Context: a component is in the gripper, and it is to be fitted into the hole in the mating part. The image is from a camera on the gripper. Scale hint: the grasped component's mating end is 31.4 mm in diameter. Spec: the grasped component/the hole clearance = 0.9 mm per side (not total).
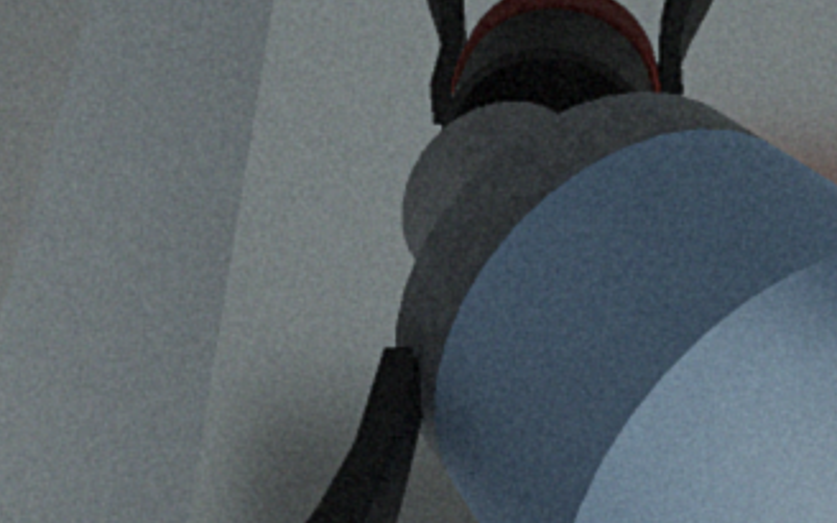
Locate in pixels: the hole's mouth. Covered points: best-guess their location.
(547, 151)
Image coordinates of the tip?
(493, 192)
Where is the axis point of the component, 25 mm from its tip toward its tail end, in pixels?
(573, 270)
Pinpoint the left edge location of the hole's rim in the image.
(450, 131)
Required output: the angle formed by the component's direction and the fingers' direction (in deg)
32
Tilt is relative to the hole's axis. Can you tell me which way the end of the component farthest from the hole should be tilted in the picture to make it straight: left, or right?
Left
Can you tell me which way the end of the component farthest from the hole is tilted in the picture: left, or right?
Right
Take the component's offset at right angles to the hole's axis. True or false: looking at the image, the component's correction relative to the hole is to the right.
True
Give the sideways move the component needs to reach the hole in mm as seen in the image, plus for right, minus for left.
+7 mm
